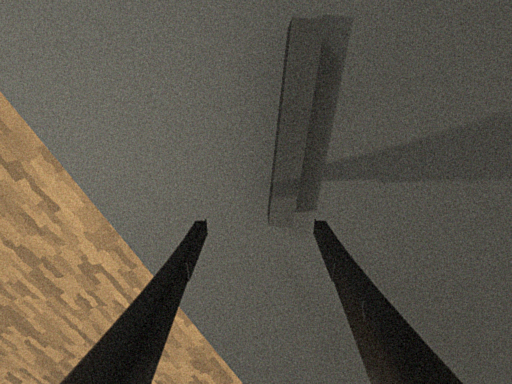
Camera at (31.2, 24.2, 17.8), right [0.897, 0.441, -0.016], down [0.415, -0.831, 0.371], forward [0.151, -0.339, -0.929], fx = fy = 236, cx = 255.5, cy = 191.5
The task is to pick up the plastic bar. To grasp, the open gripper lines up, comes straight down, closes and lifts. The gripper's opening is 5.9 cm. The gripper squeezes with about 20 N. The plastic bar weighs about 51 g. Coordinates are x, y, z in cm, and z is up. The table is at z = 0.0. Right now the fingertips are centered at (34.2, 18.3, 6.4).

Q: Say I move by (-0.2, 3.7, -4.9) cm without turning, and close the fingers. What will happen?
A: It's held firmly, and lifts cleanly.

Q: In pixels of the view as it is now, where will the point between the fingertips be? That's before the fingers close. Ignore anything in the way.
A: (282, 147)
